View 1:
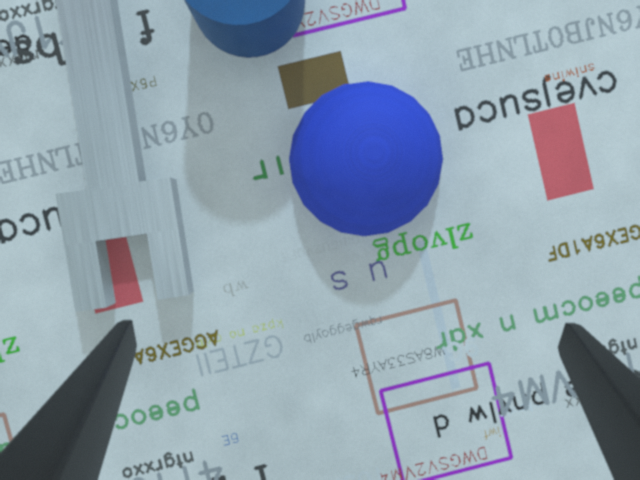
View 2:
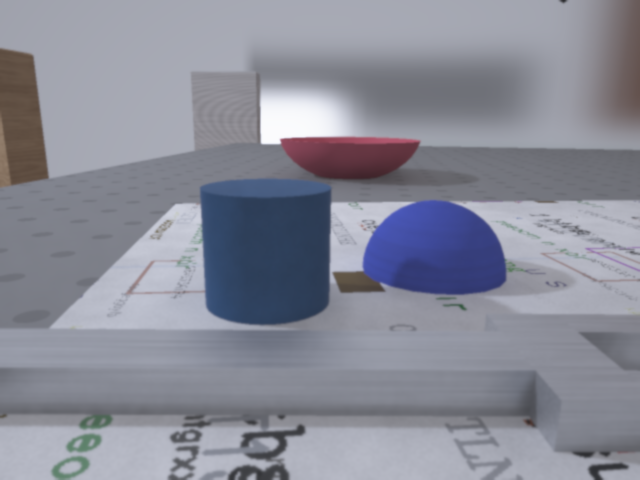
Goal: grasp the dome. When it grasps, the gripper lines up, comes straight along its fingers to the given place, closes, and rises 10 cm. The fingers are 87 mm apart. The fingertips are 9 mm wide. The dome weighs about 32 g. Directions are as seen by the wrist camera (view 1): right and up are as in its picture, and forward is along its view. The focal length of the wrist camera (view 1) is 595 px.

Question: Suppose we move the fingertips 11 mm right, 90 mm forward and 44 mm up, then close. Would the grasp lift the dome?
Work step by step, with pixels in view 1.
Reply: Open fingertips: (245, 168) and (490, 171)
Their height above the table: 20 mm
Way in: clear.
The fingers overlap it by 10 mm from their tips.
They meet a corner or a slope.
That's too steep for friction to hold.
Answer: No
